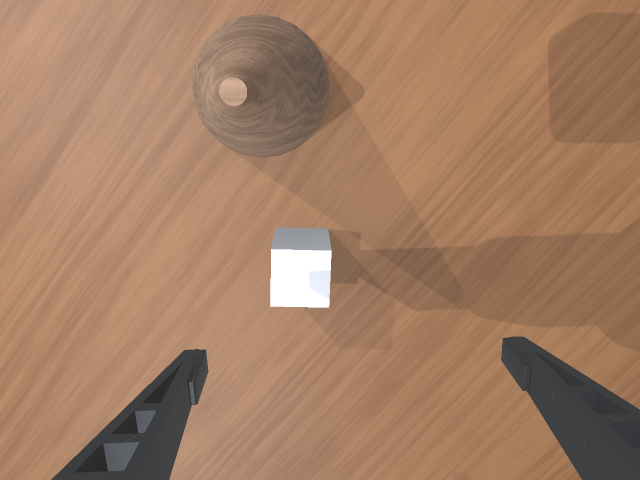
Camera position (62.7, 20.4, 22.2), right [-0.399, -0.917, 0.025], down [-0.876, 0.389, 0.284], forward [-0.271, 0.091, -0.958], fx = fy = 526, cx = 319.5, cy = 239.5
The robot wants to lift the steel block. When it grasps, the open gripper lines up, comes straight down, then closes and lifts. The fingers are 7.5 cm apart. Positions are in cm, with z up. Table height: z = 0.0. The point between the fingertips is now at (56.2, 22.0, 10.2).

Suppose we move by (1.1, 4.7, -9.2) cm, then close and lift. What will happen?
A finger hits the steel block on the way in.

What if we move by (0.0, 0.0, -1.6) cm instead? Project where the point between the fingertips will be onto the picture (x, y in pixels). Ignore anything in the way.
(349, 326)

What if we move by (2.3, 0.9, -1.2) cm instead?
(286, 274)

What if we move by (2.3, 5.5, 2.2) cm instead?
(84, 411)

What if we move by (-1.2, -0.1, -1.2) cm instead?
(371, 367)
